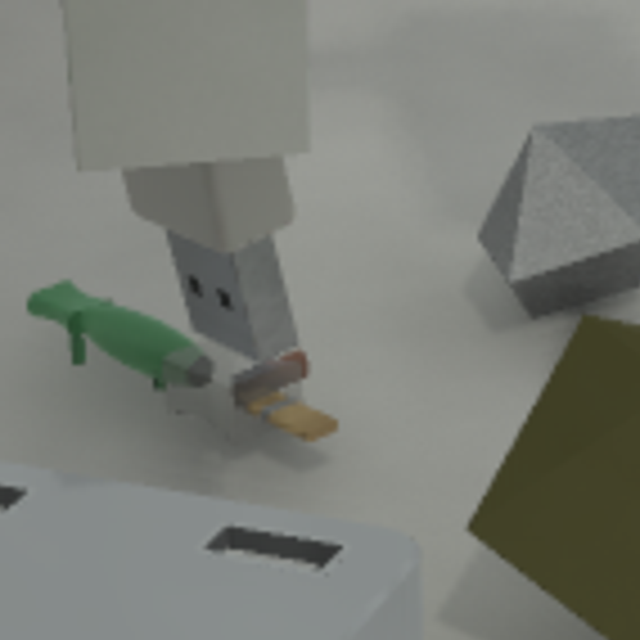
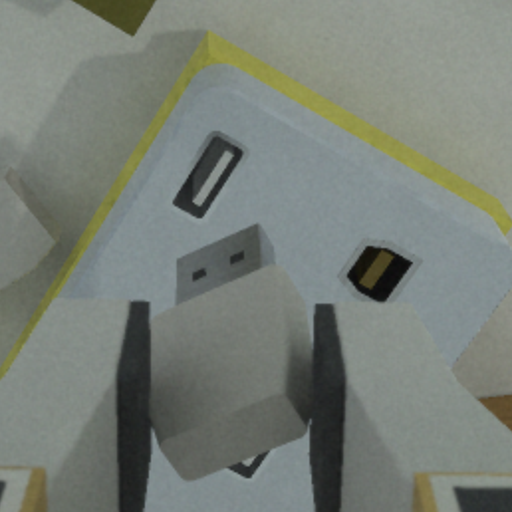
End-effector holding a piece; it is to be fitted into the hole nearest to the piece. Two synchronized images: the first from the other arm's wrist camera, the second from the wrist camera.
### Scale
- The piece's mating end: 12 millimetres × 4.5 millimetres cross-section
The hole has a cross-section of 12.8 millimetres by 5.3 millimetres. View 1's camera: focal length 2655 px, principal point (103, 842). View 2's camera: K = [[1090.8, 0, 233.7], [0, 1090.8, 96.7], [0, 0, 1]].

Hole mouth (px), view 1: (273, 548)
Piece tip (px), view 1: (245, 338)
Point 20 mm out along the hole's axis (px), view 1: (260, 356)
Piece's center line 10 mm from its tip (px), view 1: (219, 238)
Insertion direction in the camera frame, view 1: [0.09, 0.82, 0.56]
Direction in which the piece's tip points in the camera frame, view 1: [0.26, 0.78, 0.56]
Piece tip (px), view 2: (225, 252)
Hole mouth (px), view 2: (207, 177)
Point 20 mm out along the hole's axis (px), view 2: (207, 233)
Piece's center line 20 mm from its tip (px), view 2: (229, 356)
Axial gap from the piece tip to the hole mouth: 23 mm
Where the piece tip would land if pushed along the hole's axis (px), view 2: (223, 186)
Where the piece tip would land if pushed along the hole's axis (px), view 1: (260, 560)
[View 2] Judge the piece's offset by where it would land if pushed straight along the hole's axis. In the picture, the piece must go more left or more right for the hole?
More left
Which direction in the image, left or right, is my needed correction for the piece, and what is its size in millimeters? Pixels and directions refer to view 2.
Left, 2 mm
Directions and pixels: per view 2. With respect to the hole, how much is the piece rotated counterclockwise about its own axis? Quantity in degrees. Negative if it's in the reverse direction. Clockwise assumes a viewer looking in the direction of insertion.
-31
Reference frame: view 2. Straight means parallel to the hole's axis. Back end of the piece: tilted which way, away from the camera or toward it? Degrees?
Away from the camera, 10°
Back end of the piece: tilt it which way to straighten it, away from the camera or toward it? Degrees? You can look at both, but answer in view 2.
Toward the camera, 10°
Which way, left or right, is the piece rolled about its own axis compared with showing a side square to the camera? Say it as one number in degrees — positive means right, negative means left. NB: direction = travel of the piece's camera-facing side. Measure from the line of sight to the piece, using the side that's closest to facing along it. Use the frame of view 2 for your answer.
-25
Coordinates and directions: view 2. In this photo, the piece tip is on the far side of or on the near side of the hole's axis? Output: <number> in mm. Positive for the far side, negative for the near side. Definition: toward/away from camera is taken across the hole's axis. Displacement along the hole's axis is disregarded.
1
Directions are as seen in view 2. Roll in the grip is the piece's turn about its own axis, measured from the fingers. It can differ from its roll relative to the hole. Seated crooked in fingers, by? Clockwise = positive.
-28°
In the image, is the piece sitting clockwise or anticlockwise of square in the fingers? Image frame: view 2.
anticlockwise
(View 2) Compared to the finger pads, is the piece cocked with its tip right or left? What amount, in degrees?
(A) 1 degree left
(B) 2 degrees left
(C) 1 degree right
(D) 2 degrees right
B
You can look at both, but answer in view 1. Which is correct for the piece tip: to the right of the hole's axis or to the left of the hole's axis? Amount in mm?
1 mm left
